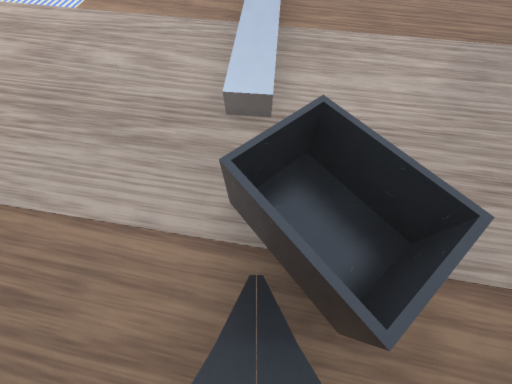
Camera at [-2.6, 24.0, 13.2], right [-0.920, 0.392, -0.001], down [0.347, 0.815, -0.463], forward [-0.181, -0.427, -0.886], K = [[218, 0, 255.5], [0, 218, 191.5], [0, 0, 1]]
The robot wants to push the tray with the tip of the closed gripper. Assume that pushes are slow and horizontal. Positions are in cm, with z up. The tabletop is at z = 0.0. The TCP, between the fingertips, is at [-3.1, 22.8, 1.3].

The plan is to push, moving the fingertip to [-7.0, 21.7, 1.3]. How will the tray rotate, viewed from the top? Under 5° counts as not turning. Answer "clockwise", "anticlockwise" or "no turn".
no turn

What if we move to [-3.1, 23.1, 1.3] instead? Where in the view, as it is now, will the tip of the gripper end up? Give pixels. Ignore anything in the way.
[258, 284]

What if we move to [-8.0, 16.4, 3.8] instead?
[289, 127]

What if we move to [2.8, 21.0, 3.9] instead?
[97, 287]
